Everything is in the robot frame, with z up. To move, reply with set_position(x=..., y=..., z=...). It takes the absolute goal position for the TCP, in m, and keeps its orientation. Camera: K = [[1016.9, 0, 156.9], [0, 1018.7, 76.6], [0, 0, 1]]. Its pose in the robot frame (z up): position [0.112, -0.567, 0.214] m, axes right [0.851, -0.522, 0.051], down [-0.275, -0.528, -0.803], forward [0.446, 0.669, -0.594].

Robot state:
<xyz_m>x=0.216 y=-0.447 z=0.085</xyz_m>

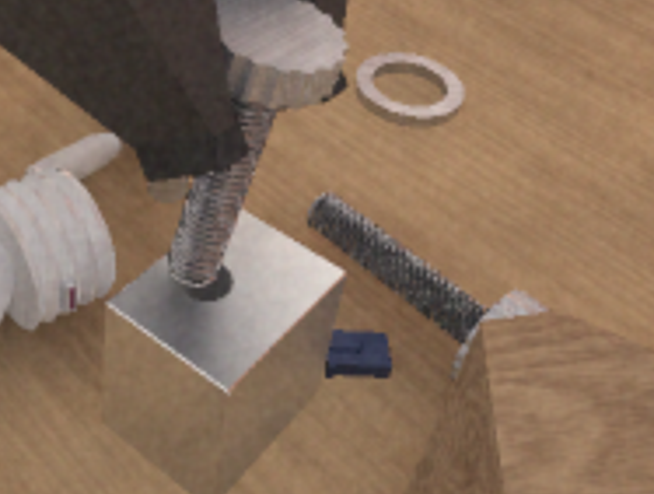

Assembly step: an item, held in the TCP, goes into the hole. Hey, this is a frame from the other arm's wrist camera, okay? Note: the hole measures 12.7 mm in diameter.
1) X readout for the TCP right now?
0.216 m
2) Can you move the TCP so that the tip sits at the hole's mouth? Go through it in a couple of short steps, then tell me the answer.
Now at x=0.216 y=-0.447 z=0.085
Move by x=0.001 y=-0.004 z=-0.001
x: 0.216 + 0.001 = 0.217
y: -0.447 - 0.004 = -0.451
z: 0.085 - 0.001 = 0.084
So: set_position(x=0.217, y=-0.451, z=0.084)
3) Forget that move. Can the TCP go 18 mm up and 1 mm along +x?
set_position(x=0.217, y=-0.447, z=0.103)
